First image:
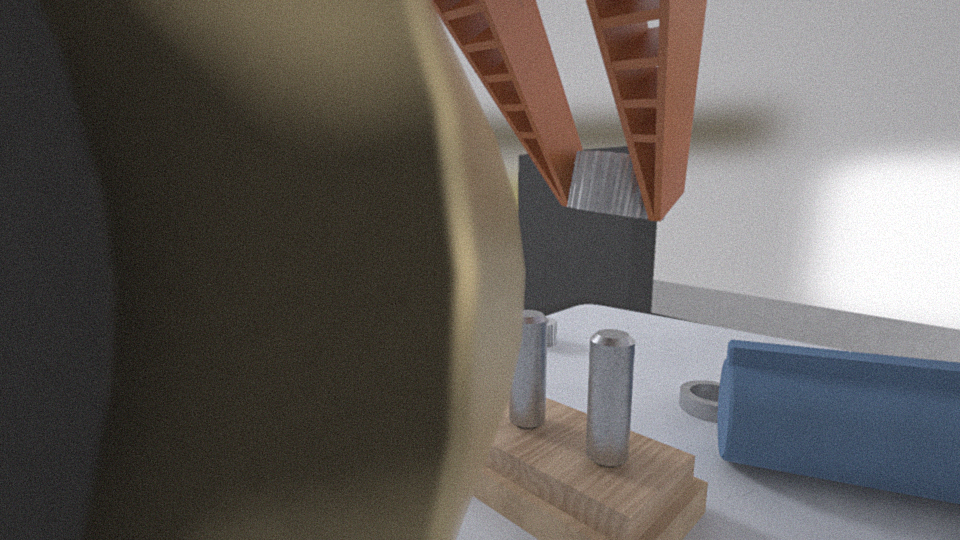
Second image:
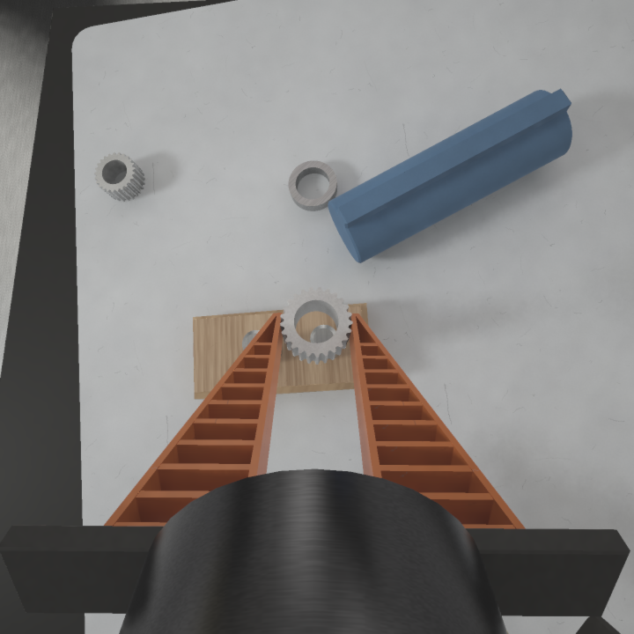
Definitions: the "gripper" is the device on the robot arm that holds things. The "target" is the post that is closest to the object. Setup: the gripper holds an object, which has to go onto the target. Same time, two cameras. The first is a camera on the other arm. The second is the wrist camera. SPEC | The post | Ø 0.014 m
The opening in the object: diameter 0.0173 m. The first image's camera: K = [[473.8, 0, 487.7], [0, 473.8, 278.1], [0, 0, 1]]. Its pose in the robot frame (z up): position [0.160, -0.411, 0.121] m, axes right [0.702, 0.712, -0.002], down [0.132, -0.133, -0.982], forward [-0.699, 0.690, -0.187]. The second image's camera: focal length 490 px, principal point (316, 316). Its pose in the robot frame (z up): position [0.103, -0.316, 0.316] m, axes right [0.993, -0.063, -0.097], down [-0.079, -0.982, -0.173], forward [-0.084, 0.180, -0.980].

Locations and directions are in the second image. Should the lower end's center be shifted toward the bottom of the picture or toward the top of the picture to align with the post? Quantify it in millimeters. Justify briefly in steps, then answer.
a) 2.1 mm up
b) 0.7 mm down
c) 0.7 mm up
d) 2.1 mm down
Lower end at (316, 331), post at (323, 337)
Gap along the axis ≈ 37.7 mm
Pushed straight on, it lands at (323, 342)
Its miss has a component of 4.2 px toward the bottom of the picture
Scale that way ≈ 2.01 px/mm
Offset = 4.2 / 2.01 = 2.1 mm
Final answer: a
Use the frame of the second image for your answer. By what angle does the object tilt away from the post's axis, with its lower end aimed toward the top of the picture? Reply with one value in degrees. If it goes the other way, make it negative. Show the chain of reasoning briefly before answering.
Lower end at (316, 331)
10 mm back along its center line: (316, 325)
If it were straight, that would be at (313, 327)
The difference has a component of 2.3 px toward the top of the picture
At about 2.47 px/mm, that's 2.3 / 2.47 = 0.9 mm
Its rear end leans asin(0.9 / 10) = 5° that way, so its lower end points toward the bottom of the picture
Final answer: -5
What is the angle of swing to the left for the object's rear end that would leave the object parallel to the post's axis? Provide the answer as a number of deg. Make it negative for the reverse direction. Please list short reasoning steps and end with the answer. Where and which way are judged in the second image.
Lower end at (316, 331)
10 mm back along its center line: (316, 325)
If it were straight, that would be at (313, 327)
The difference has a component of 2.5 px to the right
At about 2.49 px/mm, that's 2.5 / 2.49 = 1.0 mm
Its rear end leans asin(1.0 / 10) = 6° that way, so its lower end points to the left
Final answer: 6
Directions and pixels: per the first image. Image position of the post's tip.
(612, 333)
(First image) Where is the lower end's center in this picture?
(614, 213)
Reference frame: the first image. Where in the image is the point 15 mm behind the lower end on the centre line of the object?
(624, 161)
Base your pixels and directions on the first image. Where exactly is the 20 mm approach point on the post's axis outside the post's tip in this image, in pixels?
(615, 271)
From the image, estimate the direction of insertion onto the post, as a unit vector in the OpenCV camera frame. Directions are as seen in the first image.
[0.00, 0.98, 0.19]
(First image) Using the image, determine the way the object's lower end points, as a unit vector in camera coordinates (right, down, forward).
[-0.13, 0.97, 0.20]
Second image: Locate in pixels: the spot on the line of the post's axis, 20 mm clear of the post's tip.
(320, 332)
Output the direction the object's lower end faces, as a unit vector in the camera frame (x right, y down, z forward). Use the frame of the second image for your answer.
[0.00, 0.26, 0.96]
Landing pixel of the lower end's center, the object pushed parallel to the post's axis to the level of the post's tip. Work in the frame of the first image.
(608, 334)
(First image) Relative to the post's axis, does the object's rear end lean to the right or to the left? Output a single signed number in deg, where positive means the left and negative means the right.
-8
